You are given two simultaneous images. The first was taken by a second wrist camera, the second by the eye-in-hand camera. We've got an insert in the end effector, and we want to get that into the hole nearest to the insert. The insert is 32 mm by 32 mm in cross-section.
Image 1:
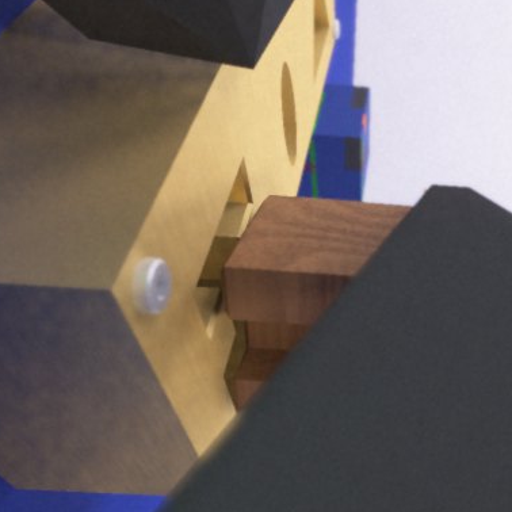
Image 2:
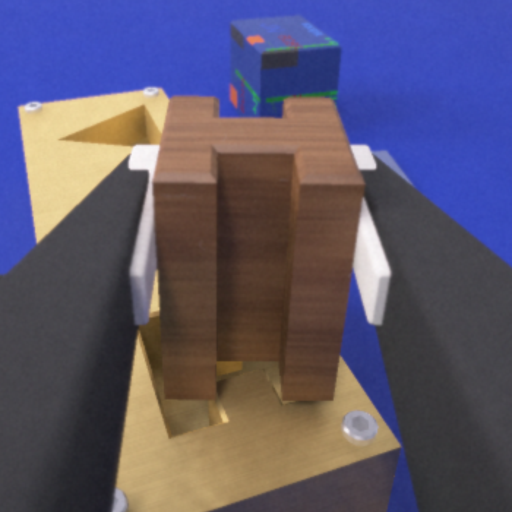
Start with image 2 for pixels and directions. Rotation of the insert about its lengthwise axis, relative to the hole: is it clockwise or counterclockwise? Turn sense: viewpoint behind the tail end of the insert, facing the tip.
Clockwise

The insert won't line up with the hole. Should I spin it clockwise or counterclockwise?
Spin it 19° counterclockwise.

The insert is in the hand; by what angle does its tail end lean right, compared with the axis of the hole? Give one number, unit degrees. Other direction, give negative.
1

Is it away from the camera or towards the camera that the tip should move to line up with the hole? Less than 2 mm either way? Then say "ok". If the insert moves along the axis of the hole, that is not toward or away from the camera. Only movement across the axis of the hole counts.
ok

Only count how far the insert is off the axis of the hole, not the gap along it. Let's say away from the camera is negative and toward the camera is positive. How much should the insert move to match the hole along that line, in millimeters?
+1.2 mm

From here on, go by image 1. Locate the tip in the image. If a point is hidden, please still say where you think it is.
x=250, y=302

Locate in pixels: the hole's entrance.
x=239, y=284

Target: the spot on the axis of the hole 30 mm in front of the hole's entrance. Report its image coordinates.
x=398, y=294

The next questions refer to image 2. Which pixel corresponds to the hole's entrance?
x=226, y=351

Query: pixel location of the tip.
x=246, y=342

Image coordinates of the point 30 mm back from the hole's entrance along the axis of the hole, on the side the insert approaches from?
x=226, y=235

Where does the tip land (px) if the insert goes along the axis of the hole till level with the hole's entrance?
x=246, y=347

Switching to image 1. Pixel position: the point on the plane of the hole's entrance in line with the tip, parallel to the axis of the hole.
x=242, y=301
